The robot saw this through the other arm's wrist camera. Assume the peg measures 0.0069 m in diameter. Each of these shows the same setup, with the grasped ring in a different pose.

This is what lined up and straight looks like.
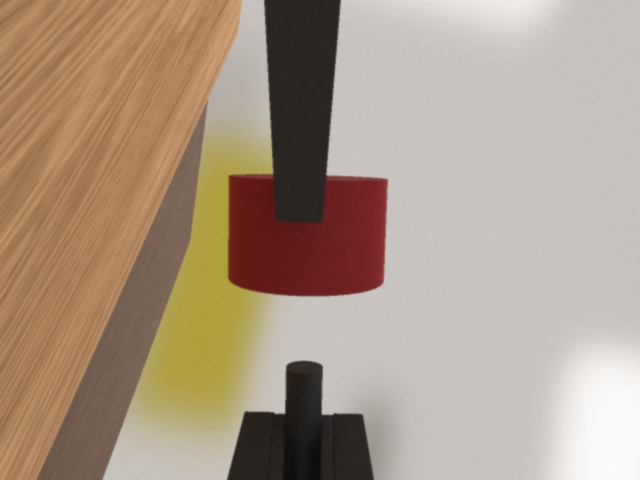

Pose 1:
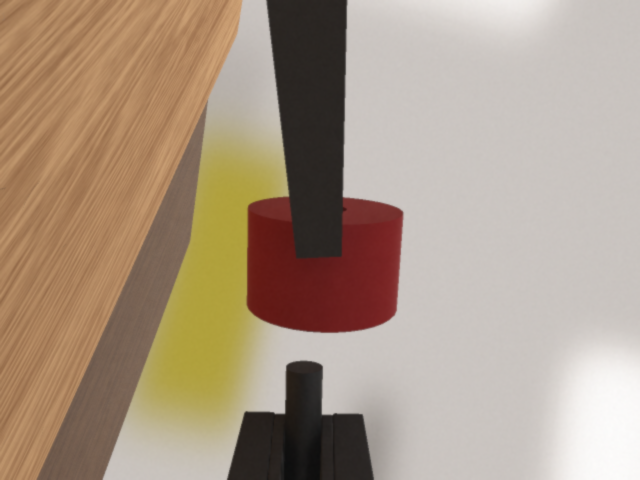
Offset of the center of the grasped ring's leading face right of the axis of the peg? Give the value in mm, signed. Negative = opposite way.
3.0

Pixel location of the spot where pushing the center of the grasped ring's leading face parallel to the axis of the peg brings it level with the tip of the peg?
(320, 361)

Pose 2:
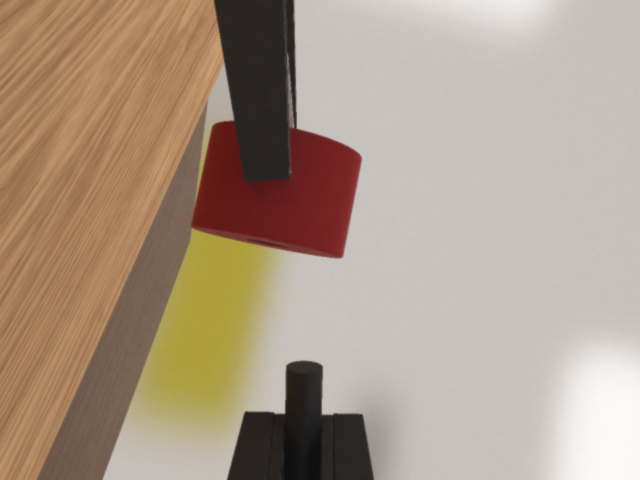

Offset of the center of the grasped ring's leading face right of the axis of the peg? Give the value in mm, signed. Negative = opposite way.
-7.2

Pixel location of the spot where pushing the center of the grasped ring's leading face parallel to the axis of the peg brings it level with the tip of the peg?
(265, 363)

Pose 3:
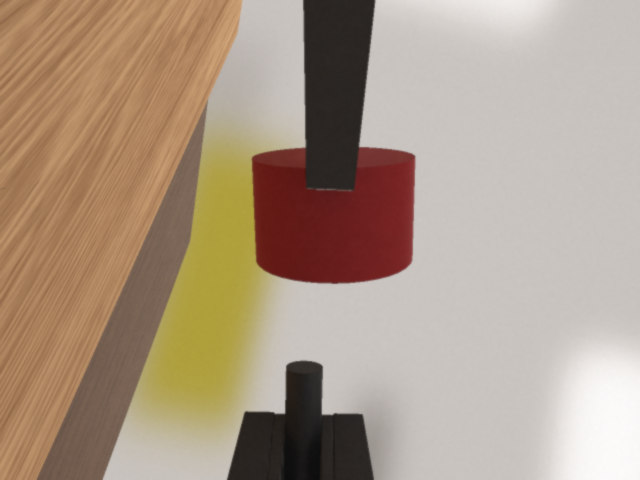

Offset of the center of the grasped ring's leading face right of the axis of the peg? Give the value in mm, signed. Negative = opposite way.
5.0

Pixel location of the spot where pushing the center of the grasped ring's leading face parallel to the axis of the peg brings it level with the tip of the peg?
(330, 367)

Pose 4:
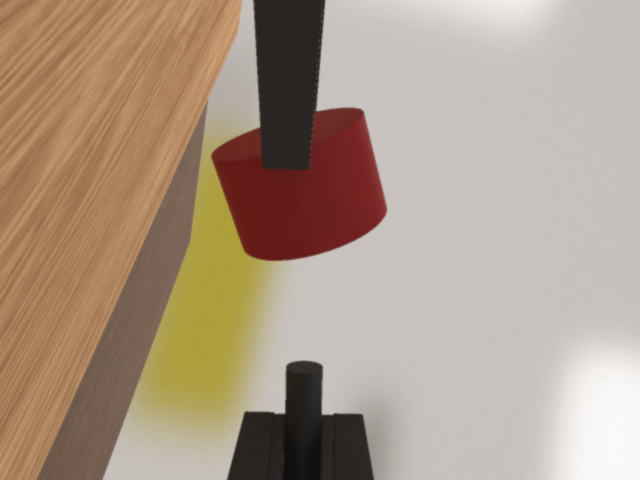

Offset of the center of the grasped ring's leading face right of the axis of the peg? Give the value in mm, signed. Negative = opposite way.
1.3

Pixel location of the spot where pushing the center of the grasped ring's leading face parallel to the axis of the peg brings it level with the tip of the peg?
(311, 357)

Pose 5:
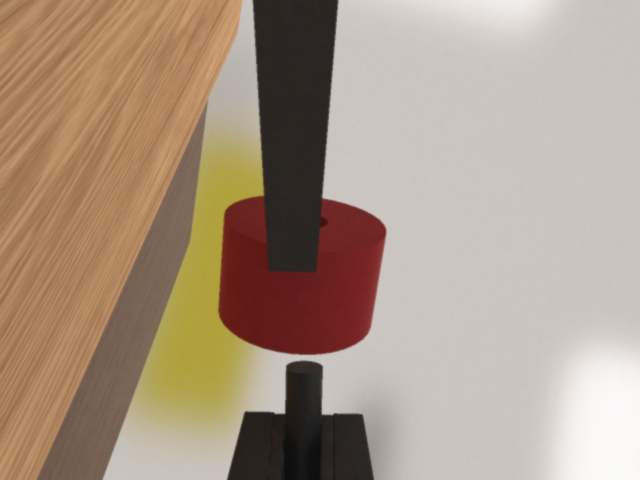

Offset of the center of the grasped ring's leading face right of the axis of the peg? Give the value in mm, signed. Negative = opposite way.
-1.9

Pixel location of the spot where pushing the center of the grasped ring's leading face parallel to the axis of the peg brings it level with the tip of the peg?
(294, 365)

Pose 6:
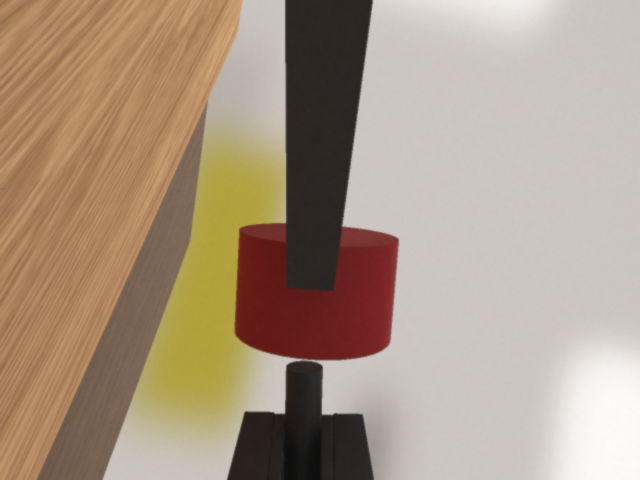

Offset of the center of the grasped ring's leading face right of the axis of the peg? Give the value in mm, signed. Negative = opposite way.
1.4

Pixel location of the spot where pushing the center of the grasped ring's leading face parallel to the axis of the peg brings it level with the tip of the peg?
(311, 370)

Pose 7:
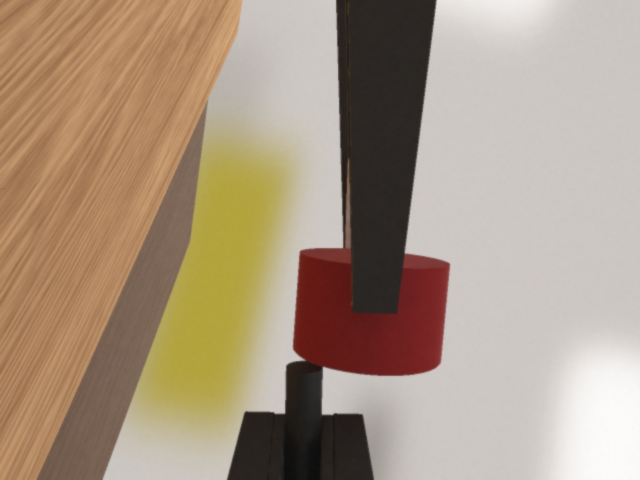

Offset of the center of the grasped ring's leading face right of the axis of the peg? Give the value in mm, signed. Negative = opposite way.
11.6

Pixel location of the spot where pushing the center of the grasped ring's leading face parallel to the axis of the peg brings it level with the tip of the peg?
(365, 362)
